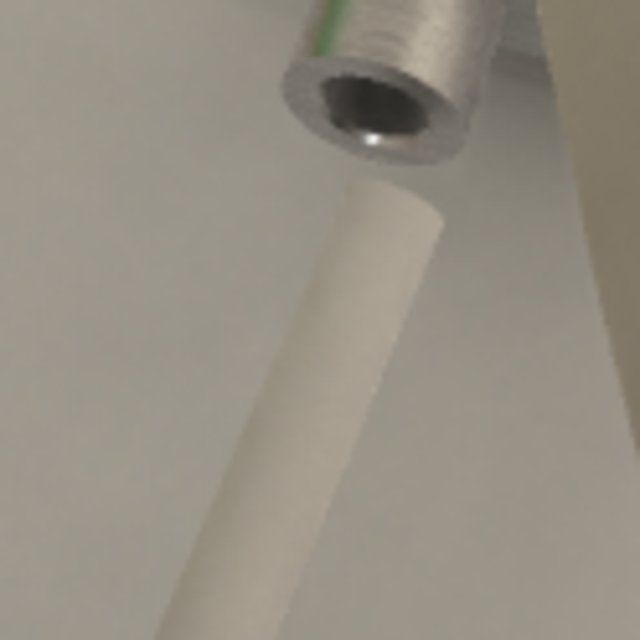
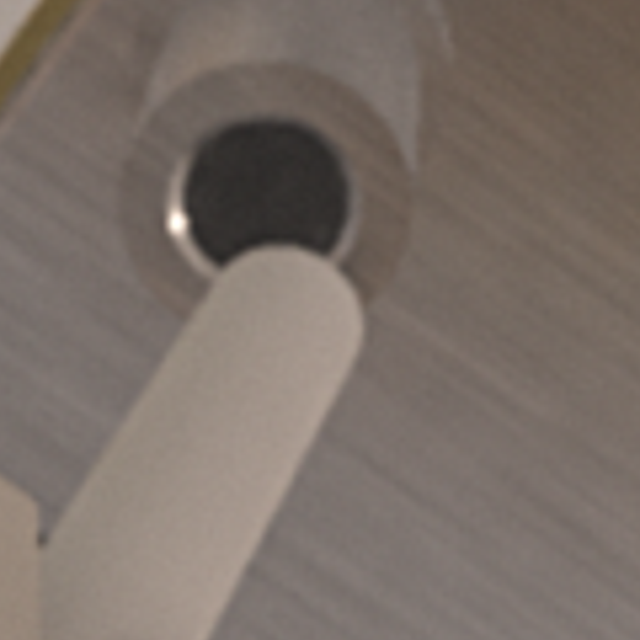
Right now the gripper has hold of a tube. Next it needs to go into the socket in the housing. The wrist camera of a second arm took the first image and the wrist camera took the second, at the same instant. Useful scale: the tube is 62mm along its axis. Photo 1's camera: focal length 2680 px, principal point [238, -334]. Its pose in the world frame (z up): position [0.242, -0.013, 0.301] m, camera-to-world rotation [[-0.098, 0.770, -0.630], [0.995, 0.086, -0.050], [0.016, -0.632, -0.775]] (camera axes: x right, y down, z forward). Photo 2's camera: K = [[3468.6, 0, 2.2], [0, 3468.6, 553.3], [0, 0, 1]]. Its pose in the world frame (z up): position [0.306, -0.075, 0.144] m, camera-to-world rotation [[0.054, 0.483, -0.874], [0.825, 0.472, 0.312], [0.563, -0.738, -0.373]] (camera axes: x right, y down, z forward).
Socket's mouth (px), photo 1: [373, 112]
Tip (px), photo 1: [395, 204]
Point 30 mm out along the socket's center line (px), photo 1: [271, 418]
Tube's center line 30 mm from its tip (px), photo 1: [261, 525]
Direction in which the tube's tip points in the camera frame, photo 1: [0.40, -0.79, 0.46]
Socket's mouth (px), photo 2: [264, 205]
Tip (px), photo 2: [284, 321]
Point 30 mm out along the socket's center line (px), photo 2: [231, 372]
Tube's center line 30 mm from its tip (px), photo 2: [154, 542]
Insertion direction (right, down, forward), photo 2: [0.12, -0.37, 0.92]
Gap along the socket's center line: 6.4 mm
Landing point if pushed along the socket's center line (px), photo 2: [289, 287]
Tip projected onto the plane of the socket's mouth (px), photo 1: [415, 142]

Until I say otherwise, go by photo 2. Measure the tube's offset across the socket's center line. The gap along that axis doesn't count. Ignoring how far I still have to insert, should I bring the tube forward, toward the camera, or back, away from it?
I should bring it forward.

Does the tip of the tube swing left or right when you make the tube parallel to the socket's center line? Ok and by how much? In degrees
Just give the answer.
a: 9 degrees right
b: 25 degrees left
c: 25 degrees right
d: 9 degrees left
d

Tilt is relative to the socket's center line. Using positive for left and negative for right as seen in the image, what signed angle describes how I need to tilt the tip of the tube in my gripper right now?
9°

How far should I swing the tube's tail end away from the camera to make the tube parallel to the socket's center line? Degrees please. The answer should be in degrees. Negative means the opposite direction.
-5
